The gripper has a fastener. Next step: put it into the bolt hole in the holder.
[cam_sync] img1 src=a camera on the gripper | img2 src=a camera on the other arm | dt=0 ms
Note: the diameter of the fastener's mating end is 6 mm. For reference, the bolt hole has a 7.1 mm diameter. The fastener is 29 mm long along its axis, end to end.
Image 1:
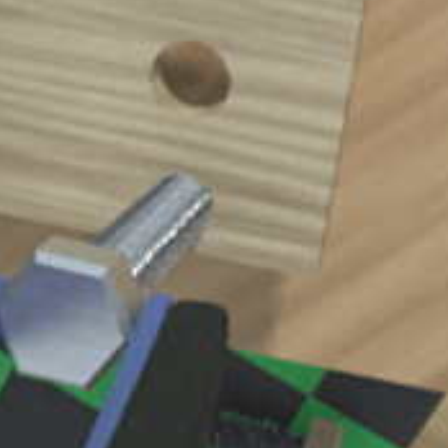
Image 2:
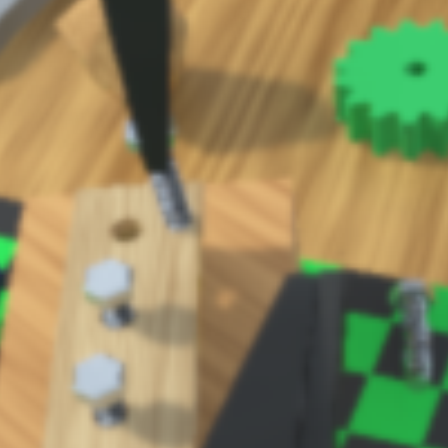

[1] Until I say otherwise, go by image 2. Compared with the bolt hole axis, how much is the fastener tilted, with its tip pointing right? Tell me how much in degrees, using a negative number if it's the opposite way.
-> 4.5
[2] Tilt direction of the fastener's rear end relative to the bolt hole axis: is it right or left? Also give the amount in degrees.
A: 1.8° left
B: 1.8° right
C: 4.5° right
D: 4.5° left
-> D
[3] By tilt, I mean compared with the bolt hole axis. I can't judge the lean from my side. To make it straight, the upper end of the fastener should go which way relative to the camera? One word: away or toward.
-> away
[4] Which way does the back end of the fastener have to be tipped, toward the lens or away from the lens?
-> Away from the lens
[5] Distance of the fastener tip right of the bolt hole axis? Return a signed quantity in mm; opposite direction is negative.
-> 11.3
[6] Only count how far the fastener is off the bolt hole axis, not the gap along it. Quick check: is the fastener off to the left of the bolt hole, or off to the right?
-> It's off to the right.
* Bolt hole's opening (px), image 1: (189, 80)
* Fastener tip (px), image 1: (181, 204)
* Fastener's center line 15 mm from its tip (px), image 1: (125, 260)
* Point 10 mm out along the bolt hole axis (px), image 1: (161, 115)
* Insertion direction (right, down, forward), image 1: [0.09, -0.24, 0.97]
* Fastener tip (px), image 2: (179, 221)
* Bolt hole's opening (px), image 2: (126, 229)
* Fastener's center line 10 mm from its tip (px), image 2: (169, 189)
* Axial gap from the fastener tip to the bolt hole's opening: 0.4 mm
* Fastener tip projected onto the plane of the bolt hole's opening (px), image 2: (179, 222)
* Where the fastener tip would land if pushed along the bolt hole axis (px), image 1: (183, 203)
